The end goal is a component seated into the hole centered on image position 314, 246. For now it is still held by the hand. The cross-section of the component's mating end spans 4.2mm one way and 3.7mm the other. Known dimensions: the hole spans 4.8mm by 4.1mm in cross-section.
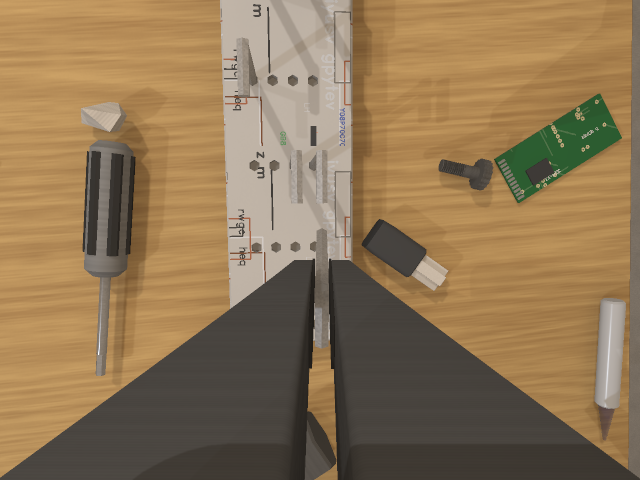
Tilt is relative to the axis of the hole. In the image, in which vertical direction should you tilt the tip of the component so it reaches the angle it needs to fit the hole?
Down
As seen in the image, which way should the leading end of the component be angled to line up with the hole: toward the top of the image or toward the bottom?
bottom
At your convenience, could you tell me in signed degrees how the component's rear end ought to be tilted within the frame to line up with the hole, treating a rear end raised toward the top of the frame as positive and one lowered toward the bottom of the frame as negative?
+16°
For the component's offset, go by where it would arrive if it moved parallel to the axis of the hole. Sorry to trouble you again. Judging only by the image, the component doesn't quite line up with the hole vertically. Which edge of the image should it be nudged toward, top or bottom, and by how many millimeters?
Bottom, 8.7 mm
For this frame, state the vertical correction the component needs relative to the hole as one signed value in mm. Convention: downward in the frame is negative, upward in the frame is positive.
-8.7 mm
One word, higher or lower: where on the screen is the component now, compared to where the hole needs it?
higher
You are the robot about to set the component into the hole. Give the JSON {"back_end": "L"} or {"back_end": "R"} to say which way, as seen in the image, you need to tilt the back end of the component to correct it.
{"back_end": "R"}
